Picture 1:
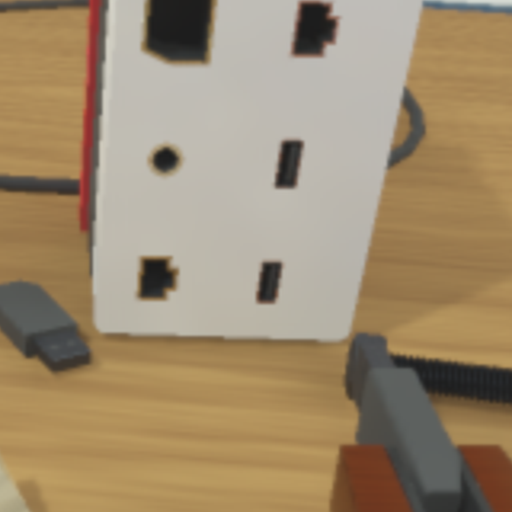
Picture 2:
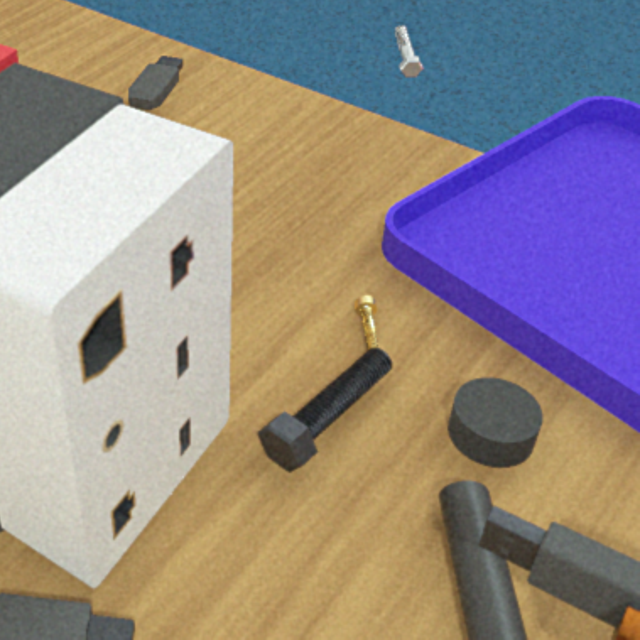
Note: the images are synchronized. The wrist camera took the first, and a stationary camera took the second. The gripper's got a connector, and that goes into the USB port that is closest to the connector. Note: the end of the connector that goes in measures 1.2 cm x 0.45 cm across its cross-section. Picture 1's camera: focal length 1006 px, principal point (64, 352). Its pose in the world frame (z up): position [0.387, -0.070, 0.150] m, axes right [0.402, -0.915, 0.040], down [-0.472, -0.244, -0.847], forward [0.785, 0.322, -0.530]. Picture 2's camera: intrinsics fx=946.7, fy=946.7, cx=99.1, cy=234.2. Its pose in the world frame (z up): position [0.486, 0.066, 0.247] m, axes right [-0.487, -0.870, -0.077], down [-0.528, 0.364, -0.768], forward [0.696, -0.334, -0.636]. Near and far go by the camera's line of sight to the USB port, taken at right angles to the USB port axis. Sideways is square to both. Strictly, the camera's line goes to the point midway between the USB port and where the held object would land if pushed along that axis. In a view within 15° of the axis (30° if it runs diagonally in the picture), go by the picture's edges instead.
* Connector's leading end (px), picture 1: (366, 369)
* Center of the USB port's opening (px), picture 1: (288, 164)
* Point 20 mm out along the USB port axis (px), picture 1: (304, 195)
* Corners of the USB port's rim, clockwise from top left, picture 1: (282, 140), (303, 141), (294, 188), (274, 187)
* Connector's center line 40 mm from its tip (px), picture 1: (430, 506)
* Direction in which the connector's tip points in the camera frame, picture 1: [0.00, -0.53, 0.85]
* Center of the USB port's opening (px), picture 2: (182, 357)
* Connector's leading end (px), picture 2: (485, 525)
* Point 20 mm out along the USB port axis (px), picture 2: (246, 388)
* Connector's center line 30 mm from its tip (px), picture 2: (623, 593)
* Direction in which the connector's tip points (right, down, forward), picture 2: [-0.80, -0.34, 0.50]
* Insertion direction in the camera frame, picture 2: [-0.80, -0.34, 0.50]
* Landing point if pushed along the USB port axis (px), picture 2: (183, 377)
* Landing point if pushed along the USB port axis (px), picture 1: (285, 195)
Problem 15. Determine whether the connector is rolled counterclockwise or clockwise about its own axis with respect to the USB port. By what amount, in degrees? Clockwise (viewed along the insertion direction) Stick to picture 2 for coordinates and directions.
Counterclockwise, 2°
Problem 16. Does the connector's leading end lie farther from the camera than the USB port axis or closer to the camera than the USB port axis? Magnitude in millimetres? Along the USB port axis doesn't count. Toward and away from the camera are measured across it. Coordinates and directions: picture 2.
Farther, 7.0 mm
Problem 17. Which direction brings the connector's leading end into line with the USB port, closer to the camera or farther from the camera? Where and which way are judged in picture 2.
Closer
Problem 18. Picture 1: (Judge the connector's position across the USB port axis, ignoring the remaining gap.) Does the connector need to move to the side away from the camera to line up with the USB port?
No
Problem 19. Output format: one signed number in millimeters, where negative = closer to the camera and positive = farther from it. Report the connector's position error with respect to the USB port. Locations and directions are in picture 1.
7.4
